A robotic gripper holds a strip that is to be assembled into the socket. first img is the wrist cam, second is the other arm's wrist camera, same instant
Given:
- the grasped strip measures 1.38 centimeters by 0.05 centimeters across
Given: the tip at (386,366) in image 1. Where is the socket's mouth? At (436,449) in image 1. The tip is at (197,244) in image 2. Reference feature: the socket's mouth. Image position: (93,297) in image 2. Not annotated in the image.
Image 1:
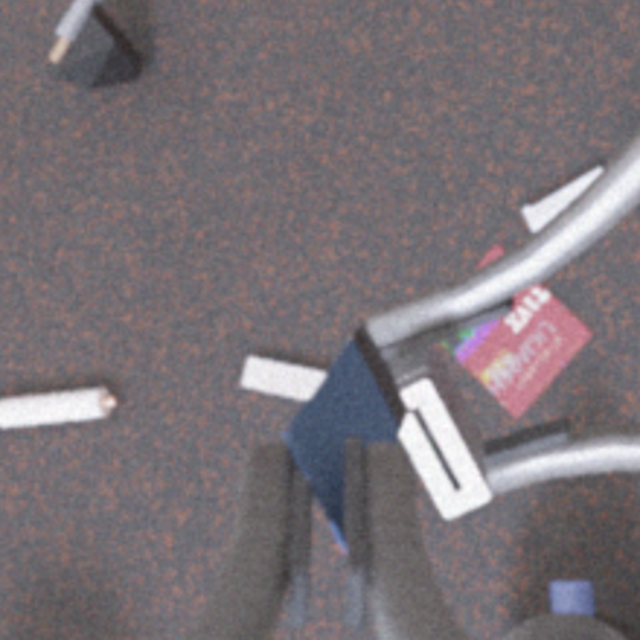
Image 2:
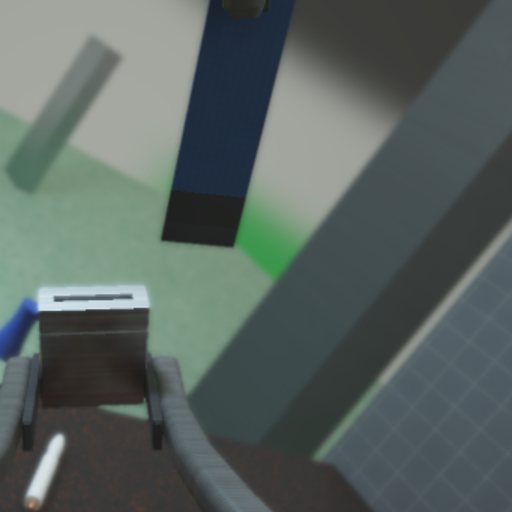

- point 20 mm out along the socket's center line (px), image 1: (439,511)
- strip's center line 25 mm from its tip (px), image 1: (358,417)
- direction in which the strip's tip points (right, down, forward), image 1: [0.18, -0.05, 0.98]
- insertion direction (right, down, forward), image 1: [0.06, -0.15, 0.99]
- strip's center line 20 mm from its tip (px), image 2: (220,140)
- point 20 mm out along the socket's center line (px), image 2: (94,203)
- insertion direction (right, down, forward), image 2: [-0.01, 0.91, 0.42]
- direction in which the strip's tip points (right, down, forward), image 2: [-0.15, 0.92, 0.36]
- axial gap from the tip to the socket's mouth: 12 mm
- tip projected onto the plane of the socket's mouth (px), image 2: (192,299)
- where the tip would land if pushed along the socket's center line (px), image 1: (387,338)
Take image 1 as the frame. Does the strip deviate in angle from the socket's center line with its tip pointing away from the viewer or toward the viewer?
away
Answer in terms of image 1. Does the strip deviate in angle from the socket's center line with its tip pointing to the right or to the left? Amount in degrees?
6° right
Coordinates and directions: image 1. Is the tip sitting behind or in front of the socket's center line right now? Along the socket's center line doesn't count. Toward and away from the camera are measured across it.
in front
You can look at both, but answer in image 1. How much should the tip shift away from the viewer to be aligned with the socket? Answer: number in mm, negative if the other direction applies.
17
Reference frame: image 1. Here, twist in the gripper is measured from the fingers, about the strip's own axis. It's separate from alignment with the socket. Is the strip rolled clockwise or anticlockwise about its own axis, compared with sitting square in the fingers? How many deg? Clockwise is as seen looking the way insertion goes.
29° anticlockwise
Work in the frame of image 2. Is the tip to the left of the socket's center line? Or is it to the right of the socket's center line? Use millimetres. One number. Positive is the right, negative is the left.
19
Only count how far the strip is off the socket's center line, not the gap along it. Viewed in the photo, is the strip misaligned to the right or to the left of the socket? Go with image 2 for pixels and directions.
Right
